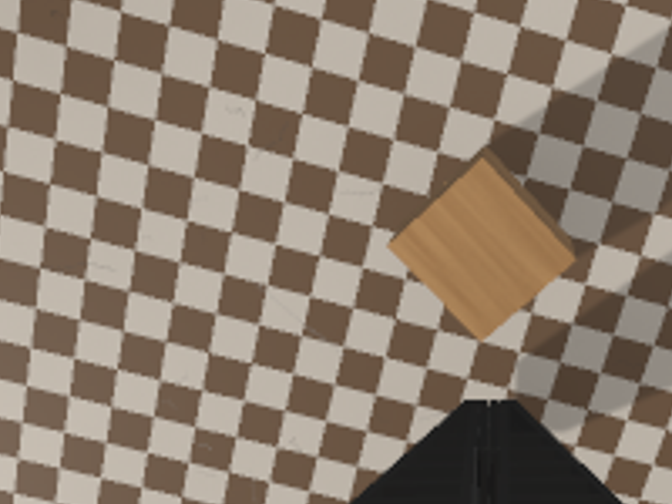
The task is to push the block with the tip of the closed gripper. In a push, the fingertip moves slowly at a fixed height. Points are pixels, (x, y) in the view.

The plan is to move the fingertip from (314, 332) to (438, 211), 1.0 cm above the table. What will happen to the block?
It slides, and turns clockwise by about 45° (seen from above).
